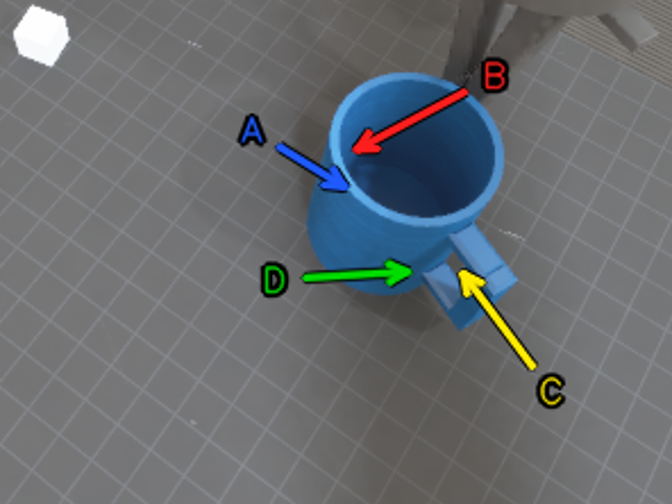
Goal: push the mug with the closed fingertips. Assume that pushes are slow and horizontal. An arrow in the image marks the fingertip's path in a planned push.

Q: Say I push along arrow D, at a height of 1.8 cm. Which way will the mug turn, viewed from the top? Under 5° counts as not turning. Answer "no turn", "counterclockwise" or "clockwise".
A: counterclockwise
